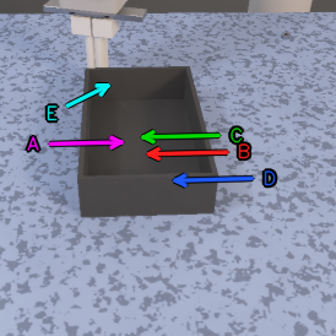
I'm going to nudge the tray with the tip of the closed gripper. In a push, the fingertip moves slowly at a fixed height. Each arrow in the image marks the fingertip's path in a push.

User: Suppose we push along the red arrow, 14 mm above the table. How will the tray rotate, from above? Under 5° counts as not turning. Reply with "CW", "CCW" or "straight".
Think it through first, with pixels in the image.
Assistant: The push goes from [226, 152] to [149, 154].
In the image, it goes mostly left.
The center of mass is at [142, 138].
The push's line passes below the center of mass.
Pushing left, below the center of mass, turns it clockwise.
Answer: CW
